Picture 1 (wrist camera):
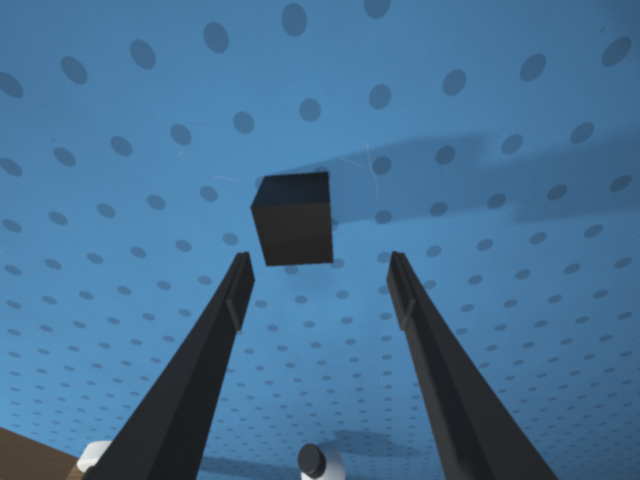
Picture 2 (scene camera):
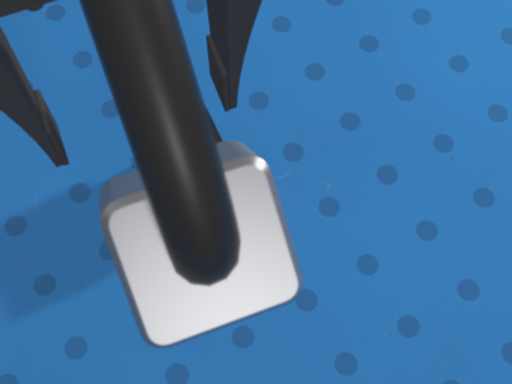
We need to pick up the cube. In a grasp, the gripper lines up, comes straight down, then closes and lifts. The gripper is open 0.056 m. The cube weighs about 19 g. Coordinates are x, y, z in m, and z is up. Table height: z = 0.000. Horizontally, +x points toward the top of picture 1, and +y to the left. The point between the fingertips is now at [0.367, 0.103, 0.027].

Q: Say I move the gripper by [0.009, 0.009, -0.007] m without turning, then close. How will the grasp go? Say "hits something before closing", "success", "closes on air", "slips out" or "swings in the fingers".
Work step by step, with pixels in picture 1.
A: Open fingertips: [230, 236] and [366, 236]
Their height above the table: 0.019 m
Way in: clear.
The fingers overlap it by 0.008 m from their tips.
Width at the pads: 0.028 m
Once gripped, the pads press on it head-on.
Weight: about 19 g
Center of mass: [297, 218], 0.007 m horizontally from the middle of where it's gripped
The pads can hold that.
Answer: success
